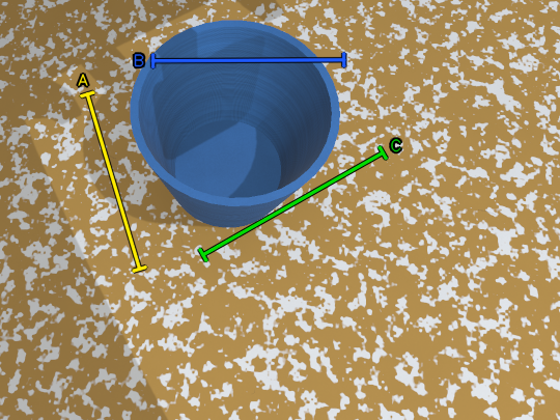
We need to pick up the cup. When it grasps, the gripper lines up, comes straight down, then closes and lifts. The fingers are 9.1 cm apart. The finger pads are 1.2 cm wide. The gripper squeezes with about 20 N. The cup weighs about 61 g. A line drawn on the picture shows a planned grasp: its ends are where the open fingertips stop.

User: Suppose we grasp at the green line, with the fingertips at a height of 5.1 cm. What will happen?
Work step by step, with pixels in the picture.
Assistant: Open fingertips: [203, 254] and [382, 152]
Way in: clear.
The fingers overlap it by 1.9 cm from their tips.
They meet a corner or a slope.
That's too steep for friction to hold.
Answer: It slips out as the fingers close.
